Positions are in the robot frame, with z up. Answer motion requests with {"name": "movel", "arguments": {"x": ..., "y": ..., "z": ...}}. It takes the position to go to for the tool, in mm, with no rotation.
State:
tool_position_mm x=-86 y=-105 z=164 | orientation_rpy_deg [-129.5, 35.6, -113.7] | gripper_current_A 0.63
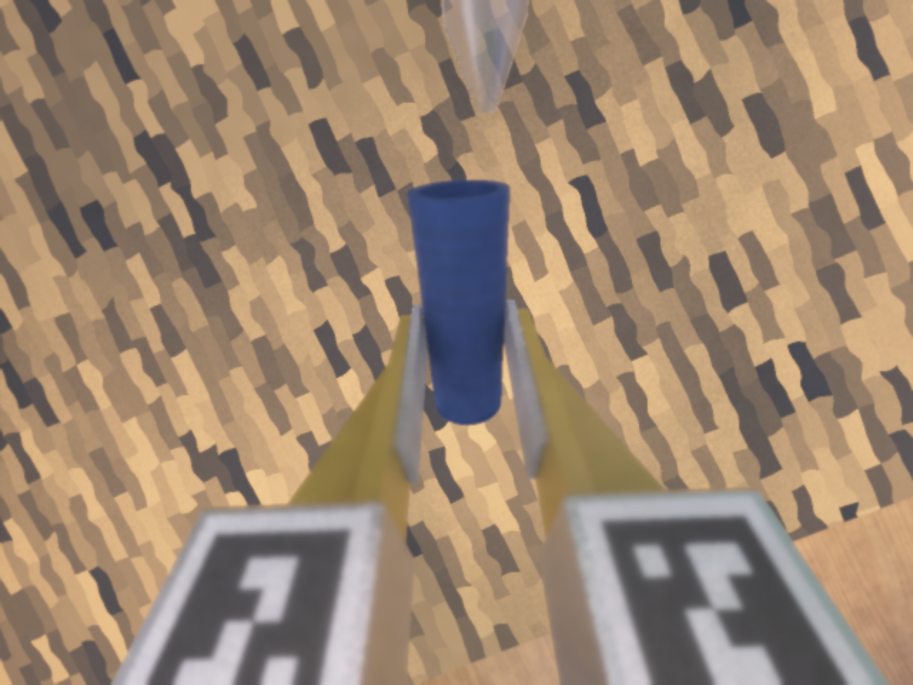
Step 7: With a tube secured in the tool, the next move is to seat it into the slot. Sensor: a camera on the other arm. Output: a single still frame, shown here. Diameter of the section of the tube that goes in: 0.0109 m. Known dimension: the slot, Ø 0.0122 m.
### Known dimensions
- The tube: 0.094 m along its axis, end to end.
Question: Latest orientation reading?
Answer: [-129.5, 35.6, -113.7]
